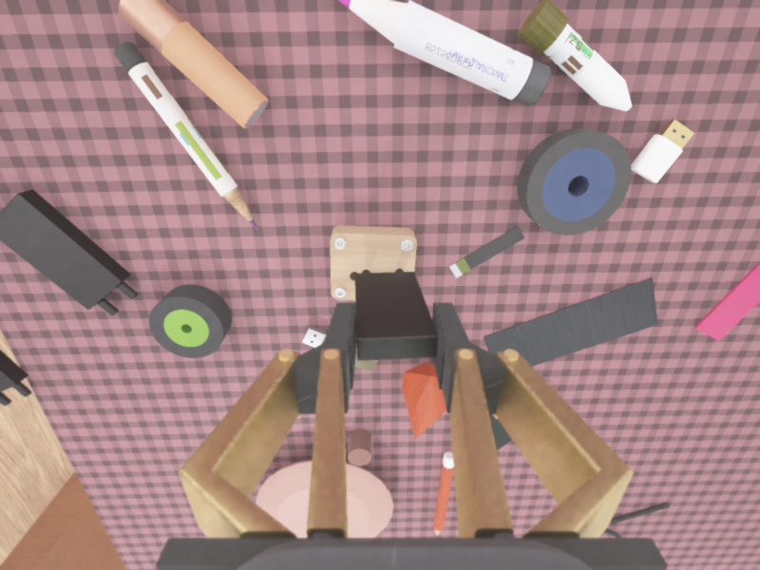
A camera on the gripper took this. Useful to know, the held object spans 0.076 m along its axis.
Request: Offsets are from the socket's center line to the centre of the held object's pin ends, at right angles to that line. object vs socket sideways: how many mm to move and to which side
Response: 6.8 mm, left
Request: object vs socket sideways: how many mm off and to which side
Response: 6.8 mm, right
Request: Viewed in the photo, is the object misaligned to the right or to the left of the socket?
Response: Right
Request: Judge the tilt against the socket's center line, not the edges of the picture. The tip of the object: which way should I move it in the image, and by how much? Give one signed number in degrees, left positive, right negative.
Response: -3°
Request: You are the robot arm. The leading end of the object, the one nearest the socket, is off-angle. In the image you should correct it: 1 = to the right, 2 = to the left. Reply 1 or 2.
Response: 1
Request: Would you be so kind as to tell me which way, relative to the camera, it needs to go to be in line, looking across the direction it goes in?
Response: Away from the camera
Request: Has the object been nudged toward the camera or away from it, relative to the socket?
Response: Toward it
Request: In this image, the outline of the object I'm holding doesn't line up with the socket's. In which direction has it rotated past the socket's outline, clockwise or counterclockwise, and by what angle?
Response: Counterclockwise, 2°.
